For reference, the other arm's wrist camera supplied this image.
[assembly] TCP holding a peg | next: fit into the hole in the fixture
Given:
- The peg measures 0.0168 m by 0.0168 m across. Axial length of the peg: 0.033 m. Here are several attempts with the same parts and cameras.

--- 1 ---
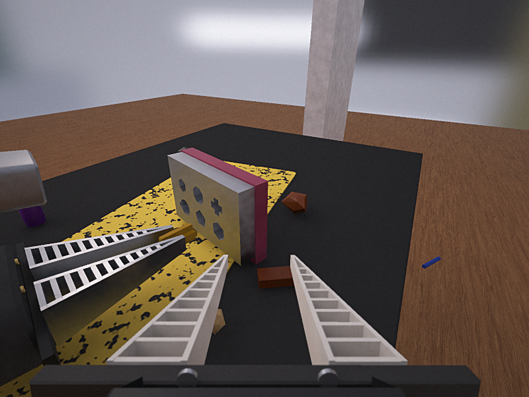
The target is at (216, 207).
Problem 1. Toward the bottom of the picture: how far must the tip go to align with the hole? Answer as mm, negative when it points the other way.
-12.4
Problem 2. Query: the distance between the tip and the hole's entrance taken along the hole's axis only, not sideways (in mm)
28.8

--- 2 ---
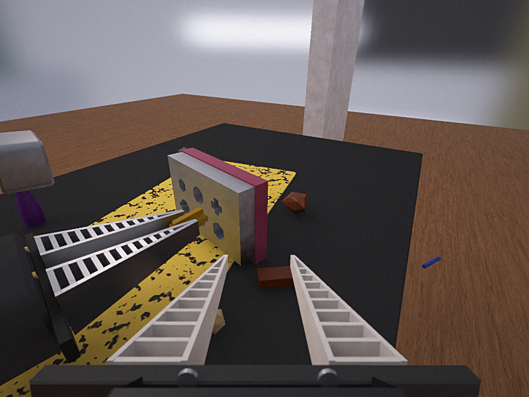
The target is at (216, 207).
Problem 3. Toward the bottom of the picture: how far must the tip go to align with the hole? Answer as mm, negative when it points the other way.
-2.1
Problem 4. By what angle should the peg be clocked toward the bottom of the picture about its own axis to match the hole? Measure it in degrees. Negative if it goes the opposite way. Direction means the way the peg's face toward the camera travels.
1
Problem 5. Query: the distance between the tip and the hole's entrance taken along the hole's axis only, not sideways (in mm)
19.6

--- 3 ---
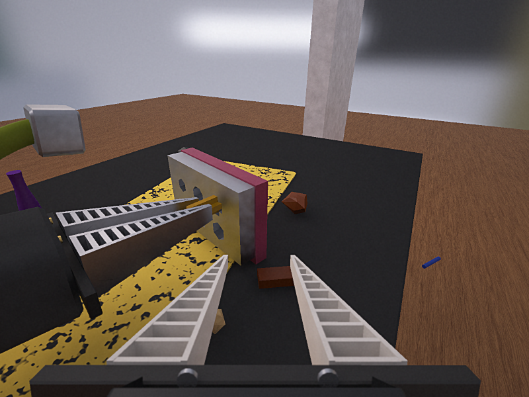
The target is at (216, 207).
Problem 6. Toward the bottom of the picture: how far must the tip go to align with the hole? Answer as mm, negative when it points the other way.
3.5
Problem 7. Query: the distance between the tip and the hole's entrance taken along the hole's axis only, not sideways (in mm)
3.0

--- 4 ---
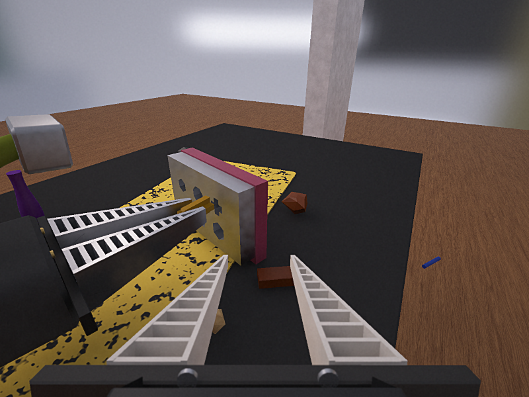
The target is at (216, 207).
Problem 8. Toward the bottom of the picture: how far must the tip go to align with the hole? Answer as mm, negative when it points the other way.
6.4
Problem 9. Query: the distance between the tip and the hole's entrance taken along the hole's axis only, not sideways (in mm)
8.3

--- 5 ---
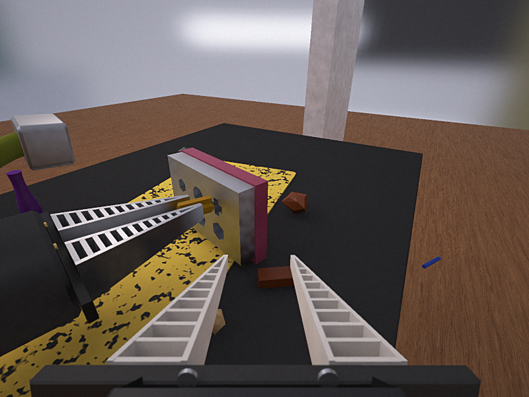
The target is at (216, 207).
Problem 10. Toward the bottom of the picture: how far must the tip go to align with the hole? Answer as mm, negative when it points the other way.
5.2
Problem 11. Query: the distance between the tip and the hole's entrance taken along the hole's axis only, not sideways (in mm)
5.4

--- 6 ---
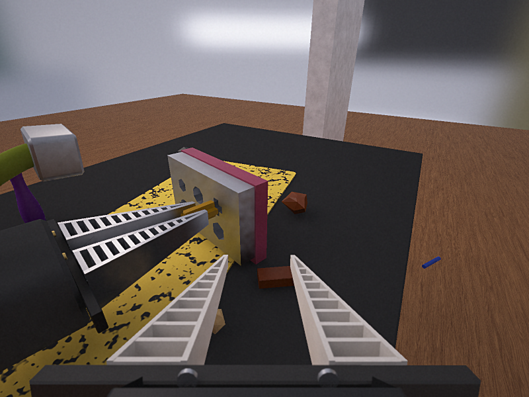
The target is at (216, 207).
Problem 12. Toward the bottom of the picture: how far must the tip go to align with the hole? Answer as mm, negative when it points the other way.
0.0
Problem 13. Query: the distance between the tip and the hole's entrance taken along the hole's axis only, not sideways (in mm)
2.8
